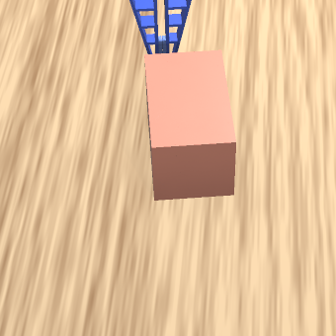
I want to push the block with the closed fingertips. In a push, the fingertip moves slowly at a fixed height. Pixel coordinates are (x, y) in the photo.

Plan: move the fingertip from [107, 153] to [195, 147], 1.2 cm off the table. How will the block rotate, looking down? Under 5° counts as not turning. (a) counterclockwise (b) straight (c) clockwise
a
